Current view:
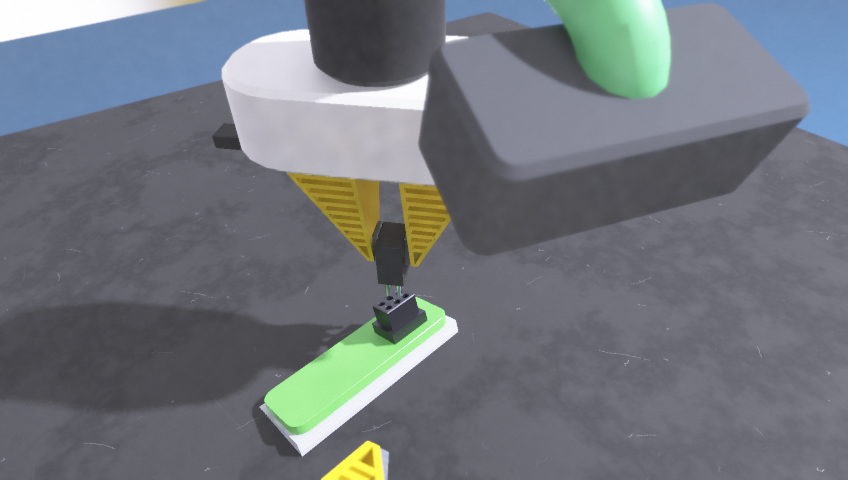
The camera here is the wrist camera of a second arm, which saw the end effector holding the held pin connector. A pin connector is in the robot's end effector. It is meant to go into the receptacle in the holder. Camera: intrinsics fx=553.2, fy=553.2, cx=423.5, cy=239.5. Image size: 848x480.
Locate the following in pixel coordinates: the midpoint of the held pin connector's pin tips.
(396, 286)

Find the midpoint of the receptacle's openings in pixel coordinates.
(393, 299)

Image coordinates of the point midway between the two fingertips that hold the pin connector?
(395, 255)

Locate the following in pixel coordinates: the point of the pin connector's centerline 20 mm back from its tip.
(393, 254)

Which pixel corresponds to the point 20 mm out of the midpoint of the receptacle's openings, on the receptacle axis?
(382, 262)

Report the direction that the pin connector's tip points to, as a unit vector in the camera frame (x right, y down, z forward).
[0.02, 0.75, 0.66]

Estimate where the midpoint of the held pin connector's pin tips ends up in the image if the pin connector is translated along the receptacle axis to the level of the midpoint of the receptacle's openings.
(398, 295)

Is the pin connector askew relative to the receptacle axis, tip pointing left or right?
Left

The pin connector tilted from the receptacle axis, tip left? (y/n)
Yes

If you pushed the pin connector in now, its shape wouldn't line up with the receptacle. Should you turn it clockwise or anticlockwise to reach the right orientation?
Turn it clockwise.

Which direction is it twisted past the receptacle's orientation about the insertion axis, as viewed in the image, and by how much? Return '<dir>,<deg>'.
counterclockwise,35

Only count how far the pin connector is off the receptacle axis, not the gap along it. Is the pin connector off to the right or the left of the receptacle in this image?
The right

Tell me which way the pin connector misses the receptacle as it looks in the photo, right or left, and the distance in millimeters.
Right, 2.9 millimeters

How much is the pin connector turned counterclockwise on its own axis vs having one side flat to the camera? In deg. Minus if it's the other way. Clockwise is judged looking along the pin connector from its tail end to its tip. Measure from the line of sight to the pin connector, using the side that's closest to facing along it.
-16

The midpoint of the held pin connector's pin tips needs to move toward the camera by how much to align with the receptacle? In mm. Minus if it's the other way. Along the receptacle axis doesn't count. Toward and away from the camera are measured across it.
+1.7

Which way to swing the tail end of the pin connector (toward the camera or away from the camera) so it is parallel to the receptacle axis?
Away
